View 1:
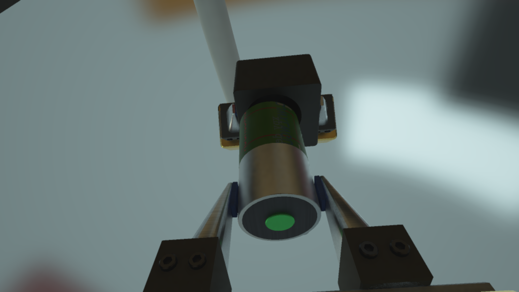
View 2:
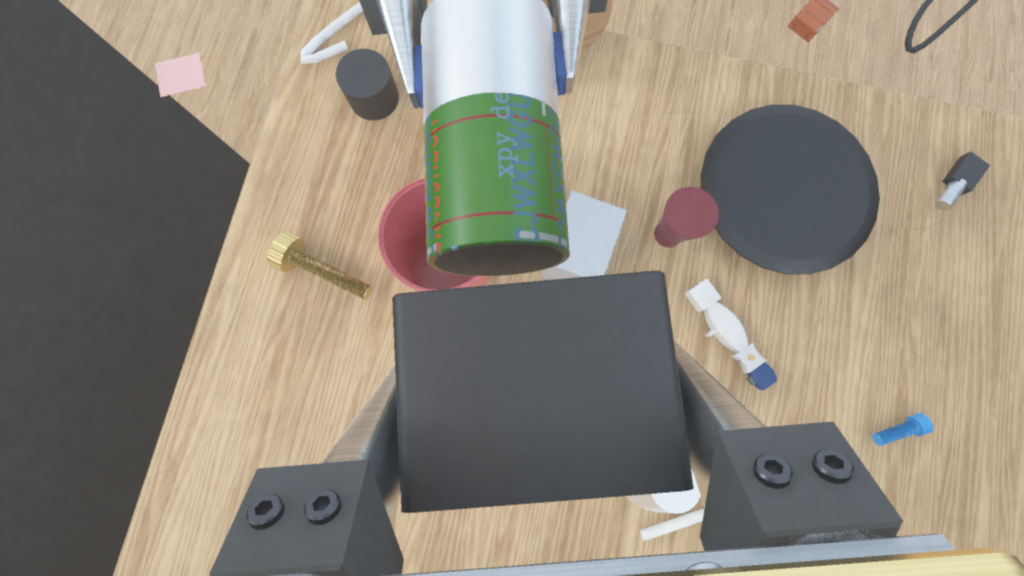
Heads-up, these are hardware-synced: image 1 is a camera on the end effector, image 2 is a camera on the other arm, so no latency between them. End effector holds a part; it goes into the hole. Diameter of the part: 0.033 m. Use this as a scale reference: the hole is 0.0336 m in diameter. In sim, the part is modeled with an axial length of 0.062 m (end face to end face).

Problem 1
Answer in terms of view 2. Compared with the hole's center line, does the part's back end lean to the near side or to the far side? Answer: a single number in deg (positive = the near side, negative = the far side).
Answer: -0.8
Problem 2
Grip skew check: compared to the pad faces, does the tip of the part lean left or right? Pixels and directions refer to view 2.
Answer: Left
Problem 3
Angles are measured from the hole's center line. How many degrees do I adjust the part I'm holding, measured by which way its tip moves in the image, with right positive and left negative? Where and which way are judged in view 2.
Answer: 1.6°
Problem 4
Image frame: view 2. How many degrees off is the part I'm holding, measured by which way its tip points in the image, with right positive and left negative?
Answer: -1.6°
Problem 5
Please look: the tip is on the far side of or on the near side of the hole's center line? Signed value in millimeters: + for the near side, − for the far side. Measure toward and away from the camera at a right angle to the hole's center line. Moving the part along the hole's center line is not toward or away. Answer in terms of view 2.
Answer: -3.0
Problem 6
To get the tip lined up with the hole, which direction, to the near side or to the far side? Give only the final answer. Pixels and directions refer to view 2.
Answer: Near side
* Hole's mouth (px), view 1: [273, 118]
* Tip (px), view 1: [269, 126]
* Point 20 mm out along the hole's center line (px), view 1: [275, 140]
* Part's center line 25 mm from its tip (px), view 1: [272, 156]
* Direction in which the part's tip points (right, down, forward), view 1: [-0.05, -0.66, 0.75]
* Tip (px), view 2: [499, 261]
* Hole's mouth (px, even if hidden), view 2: [515, 303]
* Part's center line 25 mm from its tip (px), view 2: [494, 161]
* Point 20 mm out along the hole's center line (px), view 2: [508, 217]
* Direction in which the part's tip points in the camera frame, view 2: [0.06, 0.98, -0.19]
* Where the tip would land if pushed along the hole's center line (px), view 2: [502, 306]
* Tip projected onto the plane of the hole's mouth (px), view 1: [268, 115]
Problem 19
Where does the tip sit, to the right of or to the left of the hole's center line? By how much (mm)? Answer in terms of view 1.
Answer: Left, 3.0 mm
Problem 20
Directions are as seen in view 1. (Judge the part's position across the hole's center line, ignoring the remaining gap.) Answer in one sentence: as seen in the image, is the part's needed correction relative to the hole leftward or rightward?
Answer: Its needed correction is rightward.
